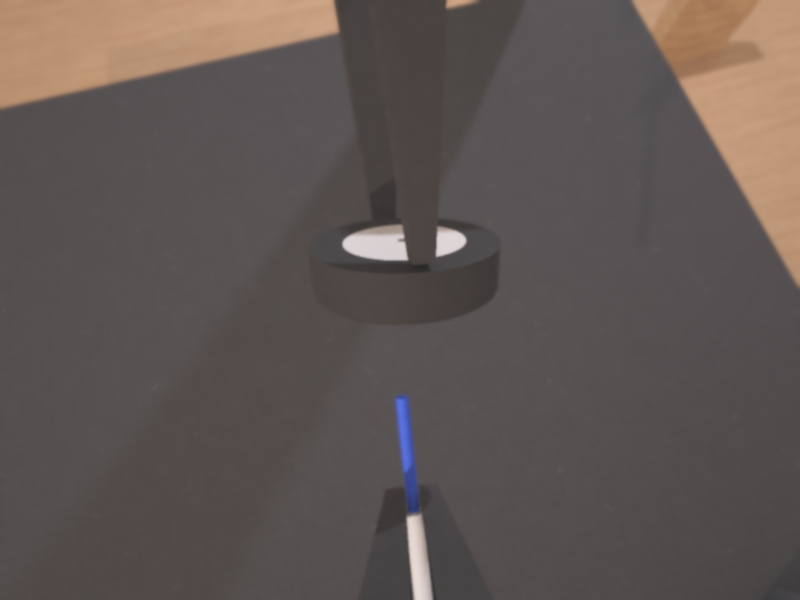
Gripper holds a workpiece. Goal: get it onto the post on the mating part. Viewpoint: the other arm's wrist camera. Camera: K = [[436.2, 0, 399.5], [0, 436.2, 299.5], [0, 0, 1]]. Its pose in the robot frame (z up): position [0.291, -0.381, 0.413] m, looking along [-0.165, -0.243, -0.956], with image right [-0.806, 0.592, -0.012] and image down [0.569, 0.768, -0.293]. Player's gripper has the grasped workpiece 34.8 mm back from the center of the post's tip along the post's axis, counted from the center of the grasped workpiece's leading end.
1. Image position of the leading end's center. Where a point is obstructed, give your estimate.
(405, 284)
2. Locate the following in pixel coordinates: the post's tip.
(402, 397)
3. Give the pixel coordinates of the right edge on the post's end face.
(408, 396)
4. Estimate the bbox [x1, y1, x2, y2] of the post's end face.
[395, 395, 408, 399]
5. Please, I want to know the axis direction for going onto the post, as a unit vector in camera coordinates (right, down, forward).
[0.10, 0.99, 0.11]
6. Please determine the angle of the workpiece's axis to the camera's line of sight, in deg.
67.9 deg
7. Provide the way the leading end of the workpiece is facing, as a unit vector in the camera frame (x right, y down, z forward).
[0.03, 0.91, 0.41]
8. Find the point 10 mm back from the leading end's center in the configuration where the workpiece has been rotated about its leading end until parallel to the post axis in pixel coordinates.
(402, 251)
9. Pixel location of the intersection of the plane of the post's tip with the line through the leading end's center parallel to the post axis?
(416, 395)
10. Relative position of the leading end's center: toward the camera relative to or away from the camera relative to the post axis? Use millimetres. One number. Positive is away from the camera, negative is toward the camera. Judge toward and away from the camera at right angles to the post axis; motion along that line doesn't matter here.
0.6
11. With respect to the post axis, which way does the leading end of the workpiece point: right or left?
Left
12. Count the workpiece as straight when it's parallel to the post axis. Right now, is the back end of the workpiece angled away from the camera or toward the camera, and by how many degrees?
Toward the camera, 17.6 degrees
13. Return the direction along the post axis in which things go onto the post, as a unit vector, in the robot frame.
[0.46, 0.79, -0.40]
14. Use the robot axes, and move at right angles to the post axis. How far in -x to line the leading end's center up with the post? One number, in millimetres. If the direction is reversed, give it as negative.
-4.1
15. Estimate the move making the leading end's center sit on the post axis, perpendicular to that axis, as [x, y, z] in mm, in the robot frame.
[4.1, -2.2, 0.5]
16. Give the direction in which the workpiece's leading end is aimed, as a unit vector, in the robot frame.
[0.42, 0.62, -0.66]
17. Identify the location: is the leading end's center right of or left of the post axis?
Right
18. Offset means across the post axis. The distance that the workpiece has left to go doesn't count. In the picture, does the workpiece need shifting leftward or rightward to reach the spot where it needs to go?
It needs shifting leftward.
